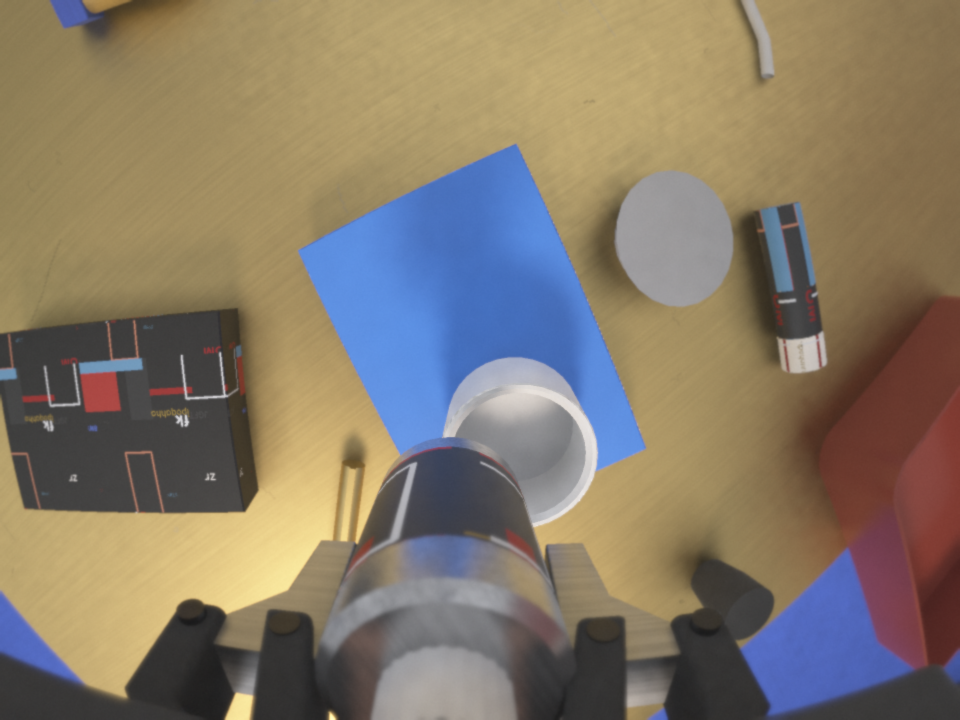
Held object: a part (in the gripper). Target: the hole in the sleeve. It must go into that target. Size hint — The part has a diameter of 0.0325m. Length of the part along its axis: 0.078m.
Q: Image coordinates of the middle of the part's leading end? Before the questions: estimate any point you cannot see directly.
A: [450, 502]
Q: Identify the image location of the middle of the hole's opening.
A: [519, 460]
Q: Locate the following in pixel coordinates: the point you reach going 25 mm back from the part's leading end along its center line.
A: [449, 551]
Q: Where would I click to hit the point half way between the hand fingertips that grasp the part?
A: [451, 569]
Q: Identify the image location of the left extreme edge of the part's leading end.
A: [389, 502]
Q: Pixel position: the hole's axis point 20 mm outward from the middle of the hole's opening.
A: [523, 493]
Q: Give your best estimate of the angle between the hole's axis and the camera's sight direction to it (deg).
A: 23 degrees
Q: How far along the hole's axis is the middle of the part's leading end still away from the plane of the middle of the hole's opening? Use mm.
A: 22.6 mm
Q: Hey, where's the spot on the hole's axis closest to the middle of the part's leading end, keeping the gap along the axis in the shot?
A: [524, 498]
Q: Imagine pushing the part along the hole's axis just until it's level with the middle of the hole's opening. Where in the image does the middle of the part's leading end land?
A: [456, 463]
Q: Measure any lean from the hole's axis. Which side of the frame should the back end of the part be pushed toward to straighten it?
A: Left
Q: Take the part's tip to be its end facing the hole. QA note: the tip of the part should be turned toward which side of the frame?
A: Right
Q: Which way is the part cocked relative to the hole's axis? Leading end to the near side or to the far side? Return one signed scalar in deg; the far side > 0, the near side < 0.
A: 6
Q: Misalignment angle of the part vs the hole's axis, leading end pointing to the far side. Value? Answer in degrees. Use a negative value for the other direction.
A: 6
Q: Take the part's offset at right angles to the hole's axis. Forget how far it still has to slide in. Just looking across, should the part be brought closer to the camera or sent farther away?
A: closer
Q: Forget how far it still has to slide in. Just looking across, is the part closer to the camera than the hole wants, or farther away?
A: farther away
